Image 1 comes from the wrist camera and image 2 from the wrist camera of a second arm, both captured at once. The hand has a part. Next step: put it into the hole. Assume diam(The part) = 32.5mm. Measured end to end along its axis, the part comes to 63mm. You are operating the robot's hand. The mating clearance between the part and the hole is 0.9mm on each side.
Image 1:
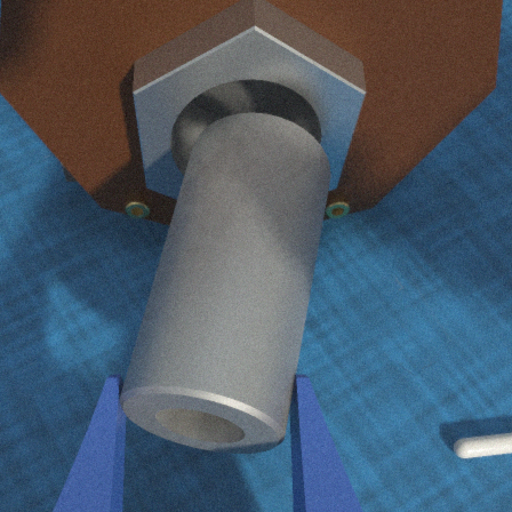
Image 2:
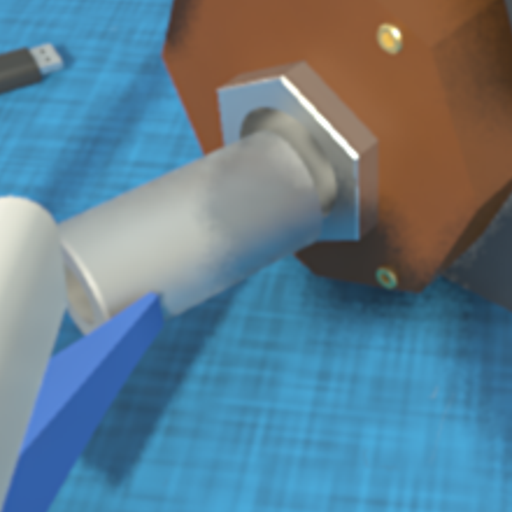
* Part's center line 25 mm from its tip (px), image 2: [206, 226]
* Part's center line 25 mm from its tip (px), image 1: [238, 263]
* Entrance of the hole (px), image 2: [287, 165]
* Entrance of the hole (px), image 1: [245, 146]

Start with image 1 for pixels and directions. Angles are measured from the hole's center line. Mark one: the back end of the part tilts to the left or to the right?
left
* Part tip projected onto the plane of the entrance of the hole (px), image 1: [258, 156]
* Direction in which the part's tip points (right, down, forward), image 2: [0.77, -0.46, 0.44]
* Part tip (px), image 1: [259, 173]
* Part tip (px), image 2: [284, 187]

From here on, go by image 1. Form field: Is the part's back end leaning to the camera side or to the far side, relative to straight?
The back end leans 2° to the camera side.

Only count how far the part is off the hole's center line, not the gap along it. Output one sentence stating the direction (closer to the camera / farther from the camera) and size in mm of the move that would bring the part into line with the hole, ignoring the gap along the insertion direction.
Move it 3.3 mm closer to the camera.

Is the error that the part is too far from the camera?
Yes
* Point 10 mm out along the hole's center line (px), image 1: [246, 181]
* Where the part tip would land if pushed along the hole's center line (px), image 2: [297, 178]
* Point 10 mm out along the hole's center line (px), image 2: [262, 183]

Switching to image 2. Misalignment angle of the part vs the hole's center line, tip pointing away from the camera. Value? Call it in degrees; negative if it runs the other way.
-8
